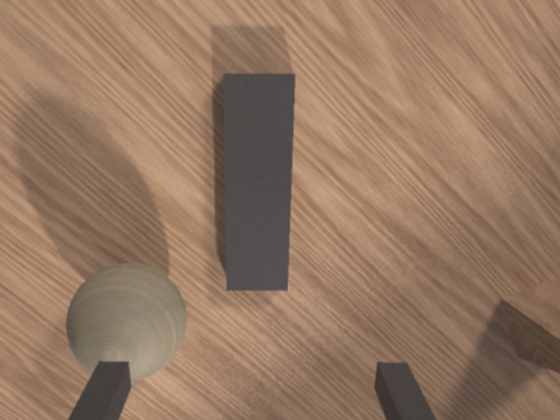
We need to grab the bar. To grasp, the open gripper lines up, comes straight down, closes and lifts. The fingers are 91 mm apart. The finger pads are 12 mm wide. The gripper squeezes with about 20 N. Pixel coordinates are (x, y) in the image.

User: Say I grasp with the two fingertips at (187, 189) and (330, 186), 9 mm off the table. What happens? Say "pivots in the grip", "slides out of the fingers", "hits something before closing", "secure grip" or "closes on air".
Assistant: secure grip
